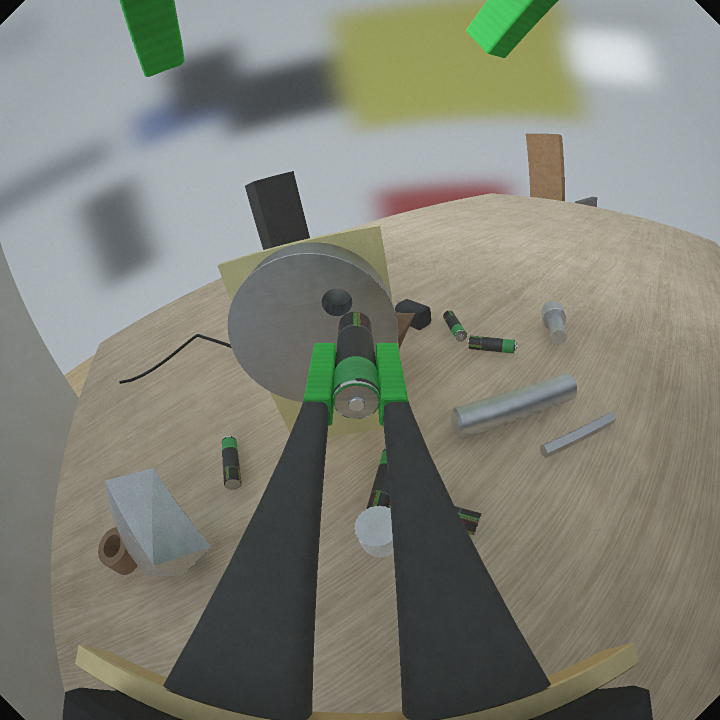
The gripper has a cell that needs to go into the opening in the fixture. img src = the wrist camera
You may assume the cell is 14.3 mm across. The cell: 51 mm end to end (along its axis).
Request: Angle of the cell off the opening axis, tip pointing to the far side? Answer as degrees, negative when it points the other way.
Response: 2

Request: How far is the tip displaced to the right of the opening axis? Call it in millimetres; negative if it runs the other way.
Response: 8.5

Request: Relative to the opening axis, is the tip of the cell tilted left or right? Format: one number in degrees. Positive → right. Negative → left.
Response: 1
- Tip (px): [354, 326]
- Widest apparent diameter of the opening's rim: 31 px
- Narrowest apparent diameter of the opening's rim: 28 px
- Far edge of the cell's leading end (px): [354, 340]
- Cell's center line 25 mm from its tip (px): [355, 357]
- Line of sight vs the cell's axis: 27°
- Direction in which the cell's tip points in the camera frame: [-0.02, -0.54, 0.84]
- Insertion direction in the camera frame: [-0.04, -0.57, 0.82]
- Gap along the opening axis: 27.1 mm
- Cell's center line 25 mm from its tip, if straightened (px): [356, 359]
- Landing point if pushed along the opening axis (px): [353, 301]
